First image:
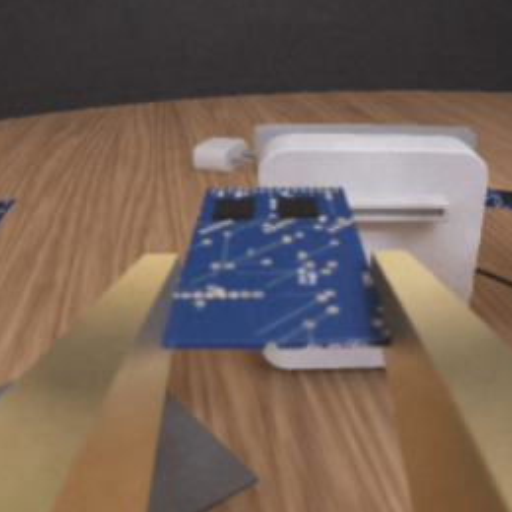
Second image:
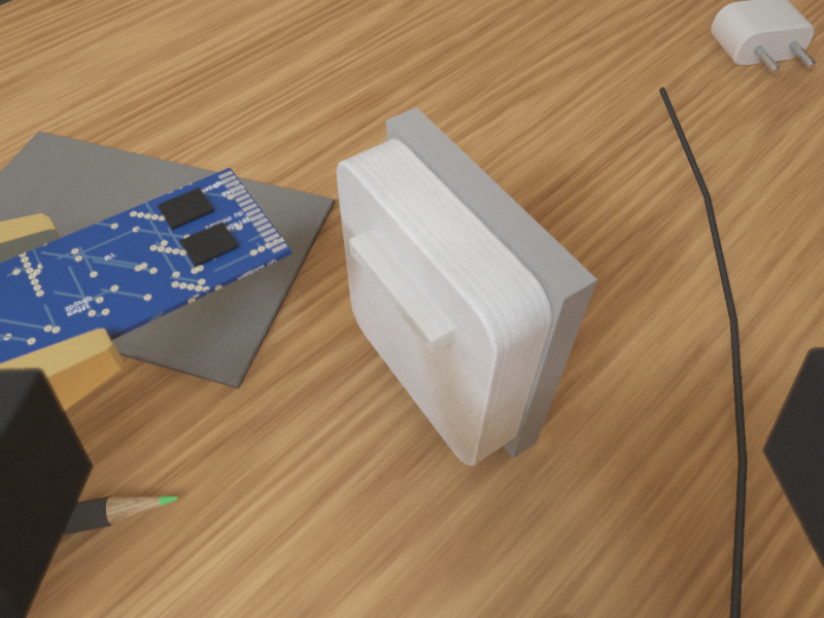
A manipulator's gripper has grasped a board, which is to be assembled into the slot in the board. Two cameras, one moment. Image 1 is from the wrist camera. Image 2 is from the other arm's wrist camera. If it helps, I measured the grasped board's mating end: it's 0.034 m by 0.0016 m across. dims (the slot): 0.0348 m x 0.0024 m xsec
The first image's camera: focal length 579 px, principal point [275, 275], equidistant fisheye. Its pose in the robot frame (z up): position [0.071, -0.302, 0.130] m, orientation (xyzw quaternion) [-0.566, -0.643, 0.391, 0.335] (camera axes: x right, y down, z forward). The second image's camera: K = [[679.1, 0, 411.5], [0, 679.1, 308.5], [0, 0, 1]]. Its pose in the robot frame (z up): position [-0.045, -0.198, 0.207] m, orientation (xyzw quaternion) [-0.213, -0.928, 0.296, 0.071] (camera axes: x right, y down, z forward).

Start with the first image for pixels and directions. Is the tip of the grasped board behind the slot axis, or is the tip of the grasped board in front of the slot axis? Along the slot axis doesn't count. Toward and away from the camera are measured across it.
in front
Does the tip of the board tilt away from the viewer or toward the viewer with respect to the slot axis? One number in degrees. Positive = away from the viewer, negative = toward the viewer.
0
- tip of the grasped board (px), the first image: [274, 190]
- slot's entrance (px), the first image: [386, 212]
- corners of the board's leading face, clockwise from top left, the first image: [206, 188], [342, 186], [342, 192], [206, 194]
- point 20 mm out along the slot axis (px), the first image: [400, 241]
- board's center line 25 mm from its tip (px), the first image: [275, 229]
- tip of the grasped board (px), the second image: [259, 208]
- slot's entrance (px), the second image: [388, 294]
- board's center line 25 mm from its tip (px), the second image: [165, 250]
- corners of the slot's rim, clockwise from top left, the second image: [352, 247], [427, 340], [427, 345], [352, 253]
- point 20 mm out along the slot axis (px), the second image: [319, 331]
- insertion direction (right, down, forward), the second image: [0.83, -0.45, 0.33]
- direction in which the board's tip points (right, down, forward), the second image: [0.83, -0.45, 0.33]
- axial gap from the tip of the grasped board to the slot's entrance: 17.3 mm
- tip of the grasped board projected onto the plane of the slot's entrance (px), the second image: [320, 181]
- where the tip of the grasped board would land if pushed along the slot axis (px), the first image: [274, 169]
